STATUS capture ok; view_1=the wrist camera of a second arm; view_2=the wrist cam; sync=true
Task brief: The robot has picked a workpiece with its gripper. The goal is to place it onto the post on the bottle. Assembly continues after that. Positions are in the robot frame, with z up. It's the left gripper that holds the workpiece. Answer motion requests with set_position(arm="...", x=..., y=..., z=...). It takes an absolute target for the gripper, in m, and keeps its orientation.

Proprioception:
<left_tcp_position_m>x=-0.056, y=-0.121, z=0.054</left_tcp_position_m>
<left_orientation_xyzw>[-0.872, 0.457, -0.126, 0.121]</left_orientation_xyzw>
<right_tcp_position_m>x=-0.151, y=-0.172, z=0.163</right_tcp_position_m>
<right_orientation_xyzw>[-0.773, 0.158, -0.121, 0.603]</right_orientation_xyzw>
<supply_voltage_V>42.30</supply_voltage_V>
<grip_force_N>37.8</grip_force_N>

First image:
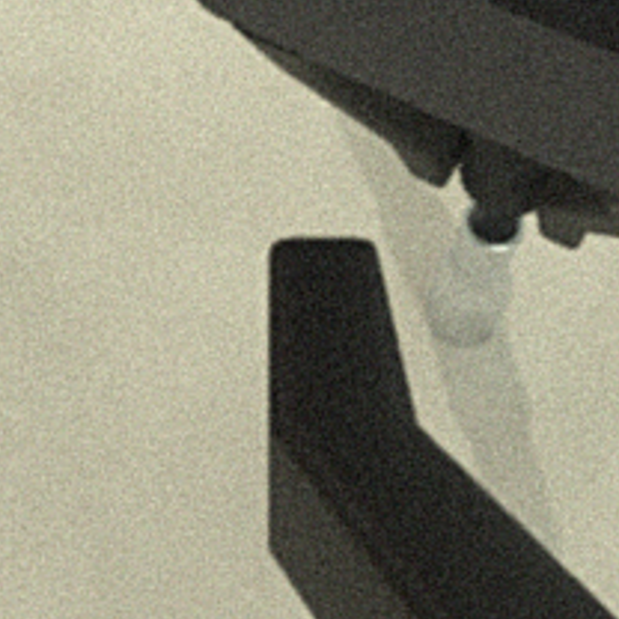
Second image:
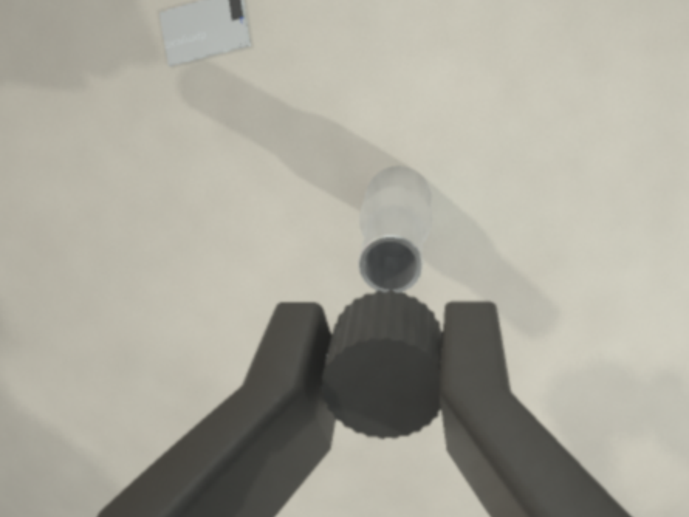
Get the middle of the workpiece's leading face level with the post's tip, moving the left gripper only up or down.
set_position(arm="left", x=-0.056, y=-0.121, z=0.029)
